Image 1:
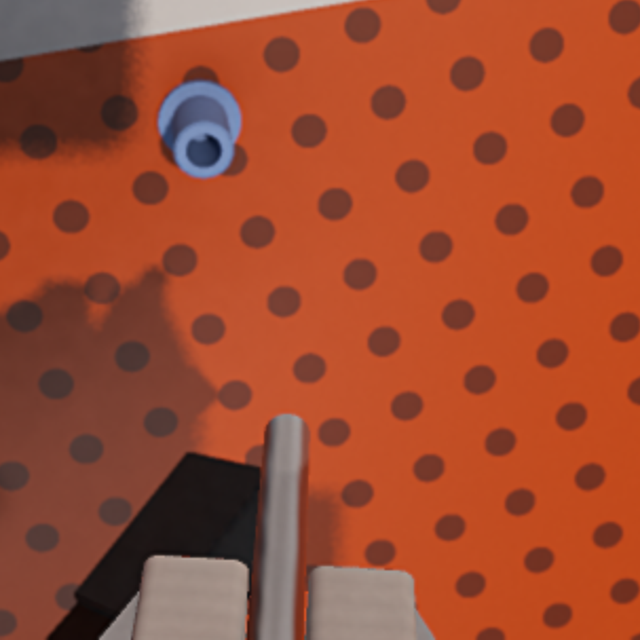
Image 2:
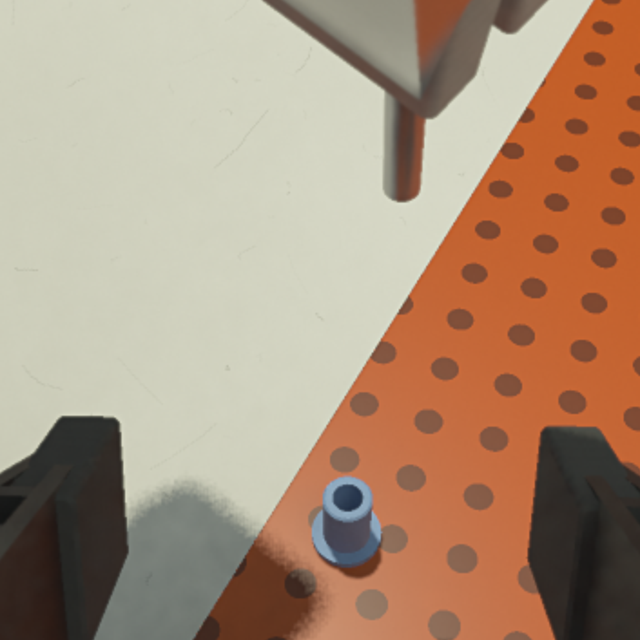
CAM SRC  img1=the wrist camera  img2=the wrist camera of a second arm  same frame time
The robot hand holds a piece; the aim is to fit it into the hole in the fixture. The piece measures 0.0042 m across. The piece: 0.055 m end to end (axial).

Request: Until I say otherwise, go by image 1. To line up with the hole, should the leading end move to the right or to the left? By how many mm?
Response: 3.8 mm left

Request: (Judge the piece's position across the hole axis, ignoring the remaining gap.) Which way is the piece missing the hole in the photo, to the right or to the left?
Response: It's missing it to the right.

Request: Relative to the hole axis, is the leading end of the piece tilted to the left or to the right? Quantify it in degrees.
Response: 9° right

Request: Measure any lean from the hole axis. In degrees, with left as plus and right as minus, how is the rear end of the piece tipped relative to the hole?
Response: +9°

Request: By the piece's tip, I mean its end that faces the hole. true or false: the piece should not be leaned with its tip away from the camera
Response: false

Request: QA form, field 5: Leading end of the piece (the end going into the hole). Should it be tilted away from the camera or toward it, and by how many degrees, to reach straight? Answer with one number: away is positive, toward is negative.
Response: 2°

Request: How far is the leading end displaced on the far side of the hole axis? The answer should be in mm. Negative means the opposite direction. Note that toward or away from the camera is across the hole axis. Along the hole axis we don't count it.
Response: 3.3
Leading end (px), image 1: (287, 433)
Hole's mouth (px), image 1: (204, 150)
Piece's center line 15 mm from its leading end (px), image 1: (280, 542)
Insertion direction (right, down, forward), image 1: [-0.12, -0.31, 0.94]
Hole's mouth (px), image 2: (347, 497)
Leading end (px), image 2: (401, 186)
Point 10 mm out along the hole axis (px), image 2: (348, 469)
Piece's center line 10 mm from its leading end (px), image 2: (404, 126)
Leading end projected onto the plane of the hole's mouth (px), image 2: (375, 488)
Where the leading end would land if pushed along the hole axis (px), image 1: (233, 167)
